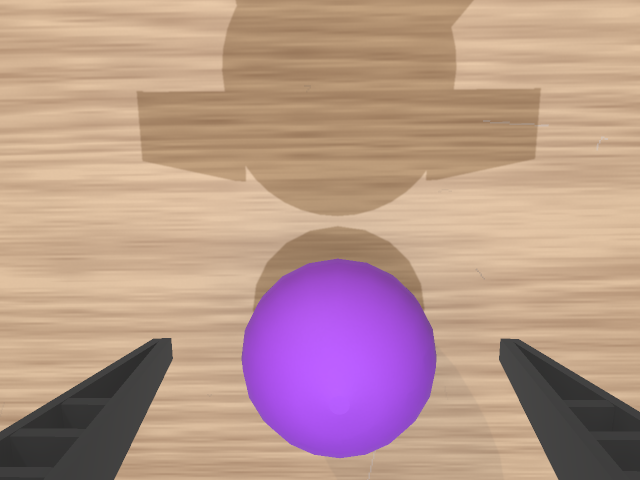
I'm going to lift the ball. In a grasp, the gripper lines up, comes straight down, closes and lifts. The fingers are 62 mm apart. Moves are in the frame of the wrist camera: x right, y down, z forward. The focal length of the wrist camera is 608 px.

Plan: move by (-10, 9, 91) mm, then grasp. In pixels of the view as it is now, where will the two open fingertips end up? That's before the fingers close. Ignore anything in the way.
(207, 328) and (390, 328)

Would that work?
No.
